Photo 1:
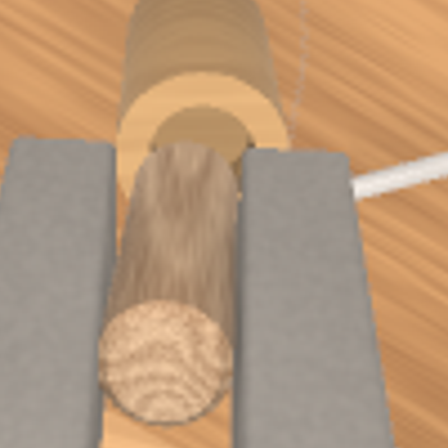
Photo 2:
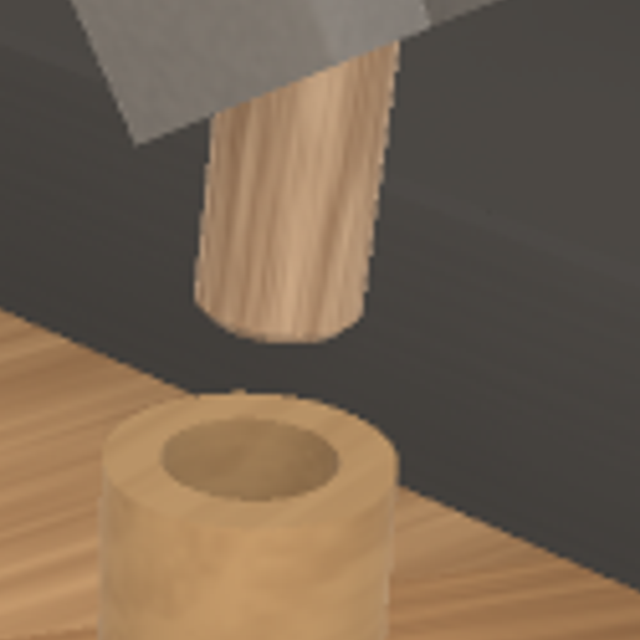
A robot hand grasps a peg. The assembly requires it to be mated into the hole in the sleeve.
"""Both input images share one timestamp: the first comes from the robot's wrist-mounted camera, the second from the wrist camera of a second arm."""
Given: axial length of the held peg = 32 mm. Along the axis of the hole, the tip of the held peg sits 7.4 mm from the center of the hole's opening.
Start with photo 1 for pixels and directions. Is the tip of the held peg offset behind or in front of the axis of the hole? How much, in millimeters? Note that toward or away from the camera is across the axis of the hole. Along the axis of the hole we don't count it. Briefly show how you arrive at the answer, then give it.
Photo 1: leading end at (185,188), hole at (202,156)
Photo 2: leading end at (276,314), hole at (249,458)
Let g be the gap along the axis, d the offset away from photo 1's camera, and s the offset to the right in photo 1
s ≈ -1.5 mm
In photo 1 it looks 2.5 mm out along the axis: 0.37 g + 0.93 d + 0.01 s = 2.5
In photo 2 it looks 7.1 mm out along the axis: 0.89 g + 0.25 d - 0.38 s = 7.1
Solving: g = 7.4 mm, d = -0.2 mm
Final answer: 0.2 mm in front
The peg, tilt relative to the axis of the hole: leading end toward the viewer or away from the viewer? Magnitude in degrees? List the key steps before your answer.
If it were straight, the peg would be seen about 23° from end-on
It's seen about 20° from end-on
Its back end leans 23 - 20 = 3° toward the viewer, so its leading end points away from the viewer
Final answer: 3° away
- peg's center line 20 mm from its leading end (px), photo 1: (173,289)
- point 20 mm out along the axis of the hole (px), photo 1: (207,256)
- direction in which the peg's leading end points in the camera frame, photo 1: [0.07, -0.27, 0.96]
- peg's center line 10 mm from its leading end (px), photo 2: (300,120)
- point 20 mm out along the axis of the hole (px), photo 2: (268,77)
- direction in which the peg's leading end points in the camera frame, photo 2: [-0.08, 0.81, 0.58]
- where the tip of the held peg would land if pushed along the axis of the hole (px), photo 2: (269,449)
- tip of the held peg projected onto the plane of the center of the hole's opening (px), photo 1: (185,154)
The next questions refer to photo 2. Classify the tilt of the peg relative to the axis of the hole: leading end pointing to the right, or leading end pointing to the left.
left
